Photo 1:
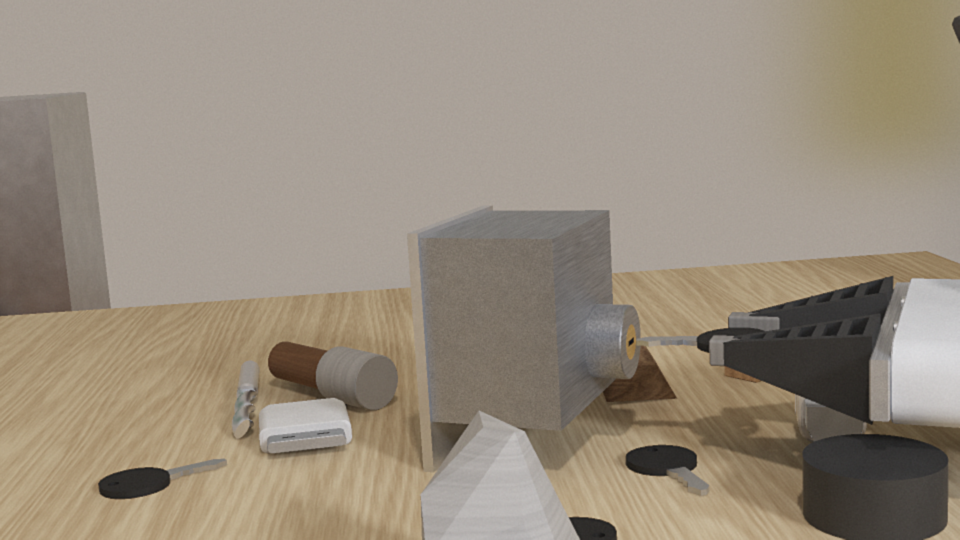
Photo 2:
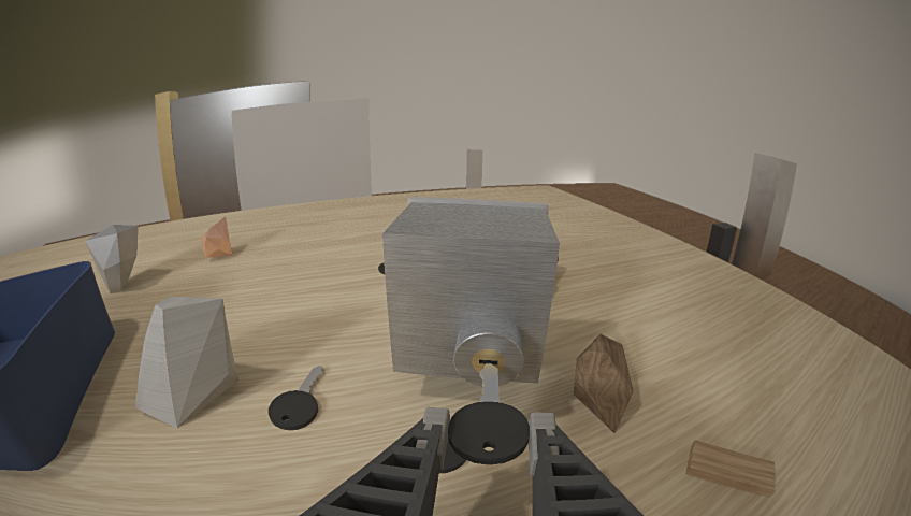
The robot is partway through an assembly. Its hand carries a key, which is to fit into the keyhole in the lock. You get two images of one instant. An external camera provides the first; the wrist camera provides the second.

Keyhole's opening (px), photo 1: (631, 341)
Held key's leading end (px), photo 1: (637, 341)
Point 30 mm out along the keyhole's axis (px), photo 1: (710, 345)
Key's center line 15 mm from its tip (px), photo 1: (676, 341)
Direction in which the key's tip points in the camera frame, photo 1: [-0.94, 0.04, 0.35]
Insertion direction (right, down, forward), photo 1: [-0.92, -0.02, 0.39]
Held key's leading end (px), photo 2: (488, 365)
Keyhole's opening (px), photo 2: (488, 362)
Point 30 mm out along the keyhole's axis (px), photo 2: (484, 417)
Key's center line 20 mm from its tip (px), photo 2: (488, 399)
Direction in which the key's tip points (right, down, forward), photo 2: [0.07, -0.34, 0.94]
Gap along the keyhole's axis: 2.4 mm
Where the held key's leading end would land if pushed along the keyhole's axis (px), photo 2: (488, 362)
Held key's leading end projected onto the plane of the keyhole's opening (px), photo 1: (631, 341)

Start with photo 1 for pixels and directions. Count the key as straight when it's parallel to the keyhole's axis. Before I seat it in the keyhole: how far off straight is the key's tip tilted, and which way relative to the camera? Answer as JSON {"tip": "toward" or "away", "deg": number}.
{"tip": "toward", "deg": 2}

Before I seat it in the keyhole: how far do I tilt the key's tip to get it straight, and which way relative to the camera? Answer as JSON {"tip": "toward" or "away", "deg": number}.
{"tip": "away", "deg": 2}

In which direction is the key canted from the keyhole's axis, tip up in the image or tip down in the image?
Down

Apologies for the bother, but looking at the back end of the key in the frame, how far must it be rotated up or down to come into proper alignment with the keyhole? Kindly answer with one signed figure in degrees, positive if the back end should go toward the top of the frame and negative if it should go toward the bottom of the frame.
-3°

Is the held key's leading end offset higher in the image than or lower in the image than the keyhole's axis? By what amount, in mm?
0.1 mm higher
